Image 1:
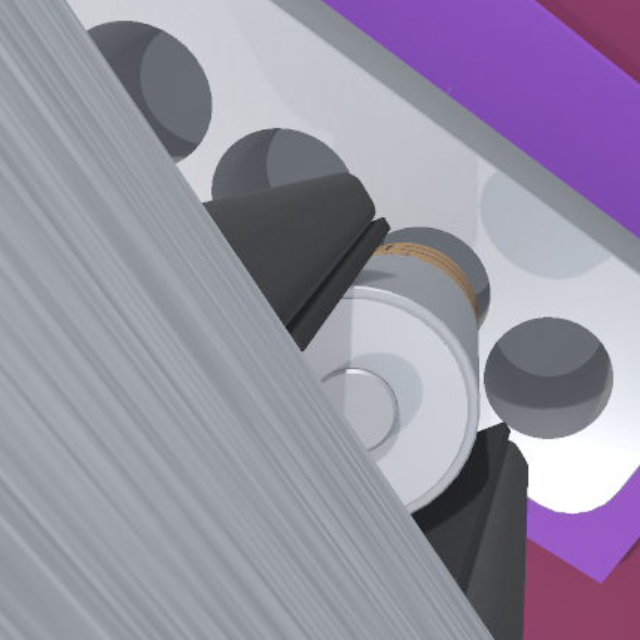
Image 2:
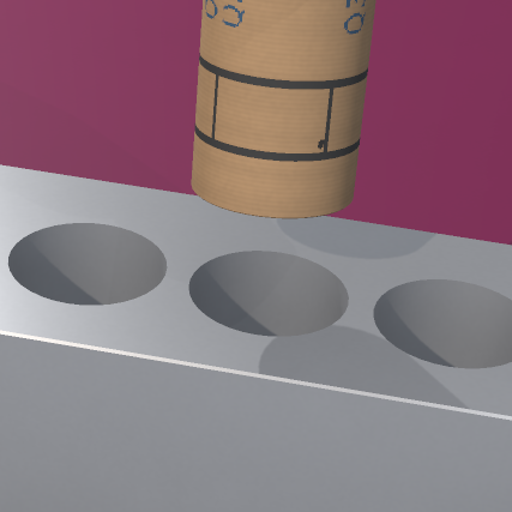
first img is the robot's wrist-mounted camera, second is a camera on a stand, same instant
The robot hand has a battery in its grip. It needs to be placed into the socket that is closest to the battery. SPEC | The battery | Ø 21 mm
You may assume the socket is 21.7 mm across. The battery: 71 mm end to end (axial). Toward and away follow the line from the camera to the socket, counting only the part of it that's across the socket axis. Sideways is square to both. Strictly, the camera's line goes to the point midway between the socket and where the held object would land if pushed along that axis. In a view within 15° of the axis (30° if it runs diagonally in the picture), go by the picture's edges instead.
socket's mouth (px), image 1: (422, 292)
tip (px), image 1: (405, 313)
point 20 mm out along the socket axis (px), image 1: (407, 326)
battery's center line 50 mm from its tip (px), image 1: (375, 370)
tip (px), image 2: (272, 192)
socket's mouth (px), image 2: (268, 292)
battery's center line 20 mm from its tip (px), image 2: (286, 36)
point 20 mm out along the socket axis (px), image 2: (283, 158)
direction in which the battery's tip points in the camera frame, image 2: [-0.07, 0.88, 0.48]
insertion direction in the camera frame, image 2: [-0.07, 0.79, 0.61]
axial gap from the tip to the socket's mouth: 15.0 mm
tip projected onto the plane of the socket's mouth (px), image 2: (261, 290)
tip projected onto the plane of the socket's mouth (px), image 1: (417, 289)
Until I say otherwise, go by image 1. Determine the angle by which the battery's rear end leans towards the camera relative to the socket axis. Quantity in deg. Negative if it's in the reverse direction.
9
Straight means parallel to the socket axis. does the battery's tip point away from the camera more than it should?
yes
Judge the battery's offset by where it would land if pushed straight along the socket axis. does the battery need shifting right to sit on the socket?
yes
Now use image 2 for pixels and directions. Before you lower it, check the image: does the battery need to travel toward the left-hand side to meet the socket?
No
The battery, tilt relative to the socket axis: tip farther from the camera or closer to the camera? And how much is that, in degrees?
closer, 9 degrees
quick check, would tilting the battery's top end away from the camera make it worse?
yes
